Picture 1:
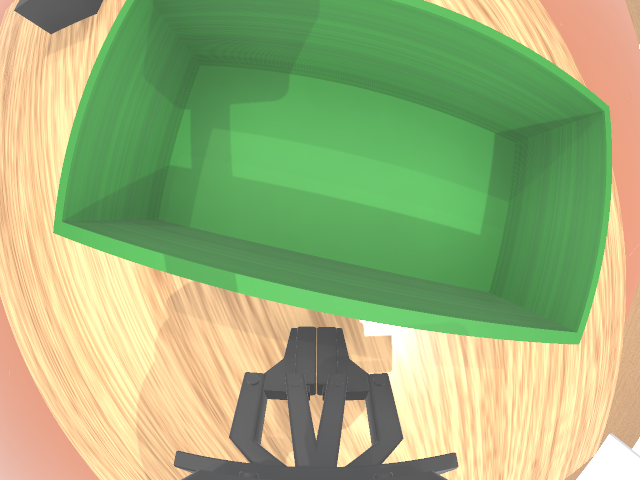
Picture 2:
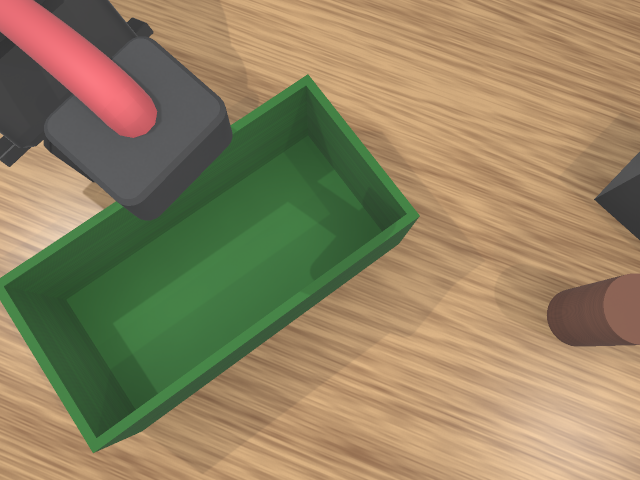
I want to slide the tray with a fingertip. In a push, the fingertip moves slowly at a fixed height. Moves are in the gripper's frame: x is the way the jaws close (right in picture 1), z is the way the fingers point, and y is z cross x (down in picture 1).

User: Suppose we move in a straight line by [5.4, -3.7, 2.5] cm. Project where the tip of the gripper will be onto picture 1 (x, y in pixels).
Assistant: [446, 229]

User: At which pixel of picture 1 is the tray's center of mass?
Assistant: [356, 159]

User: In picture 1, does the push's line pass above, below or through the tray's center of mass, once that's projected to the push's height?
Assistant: Below it

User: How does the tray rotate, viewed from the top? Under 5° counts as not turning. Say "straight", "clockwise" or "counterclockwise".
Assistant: counterclockwise

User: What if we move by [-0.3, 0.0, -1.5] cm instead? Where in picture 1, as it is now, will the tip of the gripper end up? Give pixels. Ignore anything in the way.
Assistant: [308, 366]
